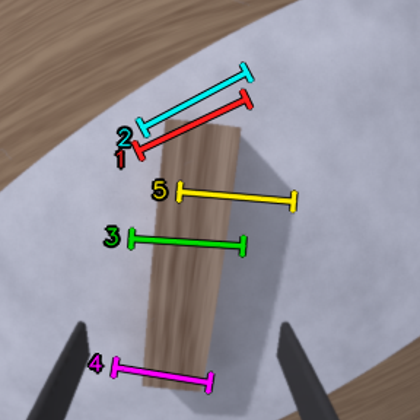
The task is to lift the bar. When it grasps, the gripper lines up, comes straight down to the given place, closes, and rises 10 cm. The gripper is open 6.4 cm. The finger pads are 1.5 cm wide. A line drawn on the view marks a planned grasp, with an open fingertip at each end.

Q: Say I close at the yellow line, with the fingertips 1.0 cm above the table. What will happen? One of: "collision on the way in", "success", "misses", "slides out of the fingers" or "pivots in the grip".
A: collision on the way in
